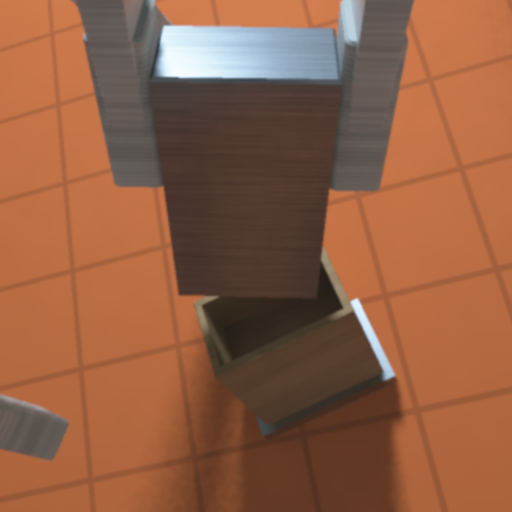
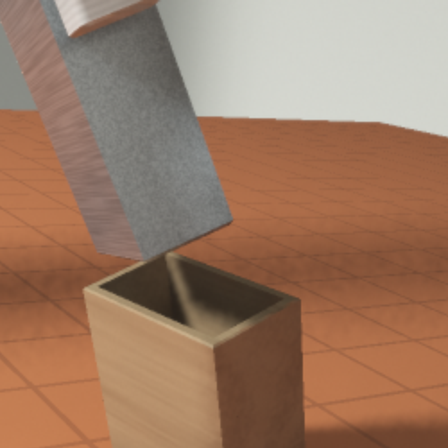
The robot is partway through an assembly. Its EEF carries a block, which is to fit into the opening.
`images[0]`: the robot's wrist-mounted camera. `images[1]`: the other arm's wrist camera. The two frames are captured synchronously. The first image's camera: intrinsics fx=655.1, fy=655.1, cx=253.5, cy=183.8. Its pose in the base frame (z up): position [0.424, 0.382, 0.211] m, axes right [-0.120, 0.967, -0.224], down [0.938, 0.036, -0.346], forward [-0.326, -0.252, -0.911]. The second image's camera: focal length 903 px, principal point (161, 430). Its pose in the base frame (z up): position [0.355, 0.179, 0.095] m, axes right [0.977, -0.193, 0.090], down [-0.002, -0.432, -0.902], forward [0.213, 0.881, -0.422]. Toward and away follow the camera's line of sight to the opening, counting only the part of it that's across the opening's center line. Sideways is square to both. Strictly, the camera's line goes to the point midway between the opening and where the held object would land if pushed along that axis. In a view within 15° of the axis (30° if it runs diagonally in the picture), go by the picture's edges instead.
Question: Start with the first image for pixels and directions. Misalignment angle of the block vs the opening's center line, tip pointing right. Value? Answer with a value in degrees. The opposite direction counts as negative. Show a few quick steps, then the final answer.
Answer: Tip at (248, 269)
50 mm back along its center line: (247, 111)
If it were straight, that would be at (163, 148)
The difference has a component of 90.5 px right
At about 5.22 px/mm, that's 90.5 / 5.22 = 17.3 mm
Its rear end leans asin(17.3 / 50) = 20° that way, so its tip points left
So: -20
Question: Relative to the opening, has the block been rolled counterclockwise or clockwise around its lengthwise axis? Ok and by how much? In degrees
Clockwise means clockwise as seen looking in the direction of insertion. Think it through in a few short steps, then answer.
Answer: Across its tip, its midline runs from (185, 268) to (312, 270)
Matched to the opening, that would run from (186, 284) to (308, 254)
So it's rolled about 19° clockwise
So: 19 degrees clockwise
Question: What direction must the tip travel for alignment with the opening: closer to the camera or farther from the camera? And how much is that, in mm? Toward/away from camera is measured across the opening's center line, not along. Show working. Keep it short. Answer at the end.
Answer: The first image: tip at (248, 269), opening at (269, 306)
The second image: tip at (161, 240), opening at (187, 292)
Let g be the gap along the axis, d the offset away from the first image's camera, and s the offset to the right in the first image
s ≈ 1.1 mm
In the first image it looks 10.4 mm out along the axis: 0.5 g + 0.86 d - 0.01 s = 10.4
In the second image it looks 9.9 mm out along the axis: 0.89 g - 0.35 d + 0.27 s = 9.9
Solving: g = 12.7 mm, d = 4.7 mm
So: 4.7 mm closer
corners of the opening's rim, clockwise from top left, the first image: (201, 305), (316, 250), (343, 308), (219, 366)
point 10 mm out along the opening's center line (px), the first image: (257, 289)
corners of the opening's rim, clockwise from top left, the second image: (97, 286), (165, 254), (284, 298), (213, 338)
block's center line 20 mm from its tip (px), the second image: (119, 134)
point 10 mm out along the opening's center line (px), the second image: (182, 244)
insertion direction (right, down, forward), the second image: [0.12, 0.81, 0.57]
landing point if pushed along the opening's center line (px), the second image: (168, 301)
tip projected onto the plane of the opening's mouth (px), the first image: (264, 291)
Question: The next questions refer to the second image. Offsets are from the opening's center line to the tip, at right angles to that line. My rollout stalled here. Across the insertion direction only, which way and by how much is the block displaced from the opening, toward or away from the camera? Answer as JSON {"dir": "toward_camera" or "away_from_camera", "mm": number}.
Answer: {"dir": "toward_camera", "mm": 3.0}
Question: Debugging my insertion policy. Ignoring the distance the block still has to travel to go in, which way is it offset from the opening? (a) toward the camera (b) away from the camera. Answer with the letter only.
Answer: a
